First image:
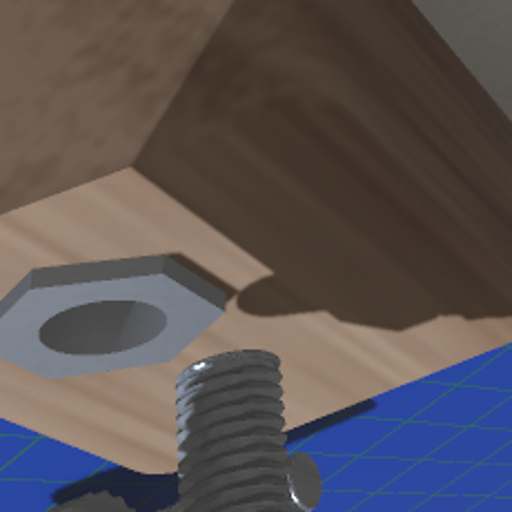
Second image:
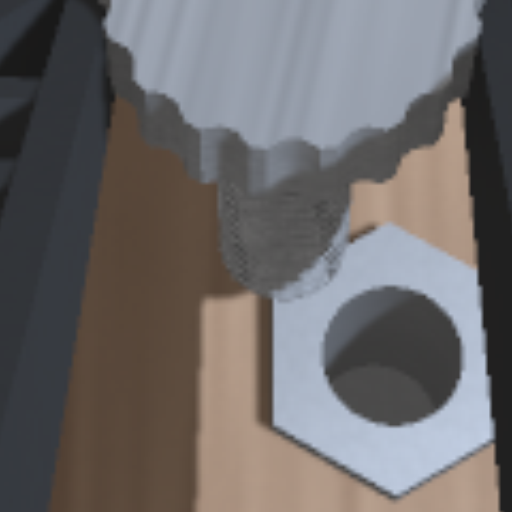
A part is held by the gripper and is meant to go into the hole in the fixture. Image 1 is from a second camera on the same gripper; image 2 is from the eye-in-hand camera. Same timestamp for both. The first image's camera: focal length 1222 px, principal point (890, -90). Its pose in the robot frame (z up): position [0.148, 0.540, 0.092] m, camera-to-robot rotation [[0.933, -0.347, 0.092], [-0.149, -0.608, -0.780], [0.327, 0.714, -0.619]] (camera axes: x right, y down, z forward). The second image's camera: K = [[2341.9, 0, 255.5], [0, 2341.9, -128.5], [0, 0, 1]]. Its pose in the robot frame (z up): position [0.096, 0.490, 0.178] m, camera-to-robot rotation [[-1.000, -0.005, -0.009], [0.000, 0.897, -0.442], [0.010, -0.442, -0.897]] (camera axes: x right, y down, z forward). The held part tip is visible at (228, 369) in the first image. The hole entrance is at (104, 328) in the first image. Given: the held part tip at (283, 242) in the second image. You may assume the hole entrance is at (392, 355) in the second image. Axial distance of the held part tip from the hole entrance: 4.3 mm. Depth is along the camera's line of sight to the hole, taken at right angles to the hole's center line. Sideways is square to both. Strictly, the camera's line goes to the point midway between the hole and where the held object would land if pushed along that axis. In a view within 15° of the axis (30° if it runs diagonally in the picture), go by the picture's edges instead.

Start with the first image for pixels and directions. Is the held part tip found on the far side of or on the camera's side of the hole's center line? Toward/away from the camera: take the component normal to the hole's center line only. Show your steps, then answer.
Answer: The first image: tip at (228, 369), hole at (104, 328)
The second image: tip at (283, 242), hole at (392, 355)
Let g be the gap along the axis, d the offset away from the first image's camera, and s the offset to the right in the first image
s ≈ 9.0 mm
In the first image it looks 4.2 mm out along the axis: 0.88 g + 0.47 d - 0.02 s = 4.2
In the second image it looks 4.9 mm out along the axis: 0.26 g + 0.92 d + 0.29 s = 4.9
Solving: g = 4.3 mm, d = 1.3 mm
So: Far side
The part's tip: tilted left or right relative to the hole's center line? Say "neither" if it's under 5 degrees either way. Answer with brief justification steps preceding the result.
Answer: Tip at (228, 369)
10 mm back along its center line: (235, 492)
If it were straight, that would be at (227, 490)
The difference has a component of 8.2 px right
At about 14.71 px/mm, that's 8.2 / 14.71 = 0.6 mm
Its rear end leans asin(0.6 / 10) = 3° that way, so its tip points left
So: neither
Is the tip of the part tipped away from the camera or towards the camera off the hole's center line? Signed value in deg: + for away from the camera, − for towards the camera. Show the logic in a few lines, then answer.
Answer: If it were straight, the part would be seen about 64° from end-on
It's seen about 68° from end-on
Its rear end leans 68 - 64 = 4° away from the camera, so its tip points towards the camera
So: -4
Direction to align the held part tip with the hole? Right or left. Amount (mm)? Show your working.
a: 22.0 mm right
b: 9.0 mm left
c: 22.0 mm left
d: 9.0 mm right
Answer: Tip at (228, 369), hole at (104, 328)
Gap along the axis ≈ 4.3 mm
Pushed straight in, it lands at (229, 321)
Its miss has a component of 125.9 px right
Scale that way ≈ 14.05 px/mm
Offset = 125.9 / 14.05 = 9.0 mm
So: b
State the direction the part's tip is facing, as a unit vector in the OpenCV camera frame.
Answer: [-0.35, -0.76, 0.54]
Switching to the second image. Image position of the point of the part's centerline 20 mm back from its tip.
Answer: (288, 100)
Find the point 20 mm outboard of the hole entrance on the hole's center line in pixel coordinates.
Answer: (415, 261)
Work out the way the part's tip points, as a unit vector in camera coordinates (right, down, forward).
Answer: [0.00, 0.52, 0.85]
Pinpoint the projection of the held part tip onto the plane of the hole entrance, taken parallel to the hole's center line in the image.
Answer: (282, 263)
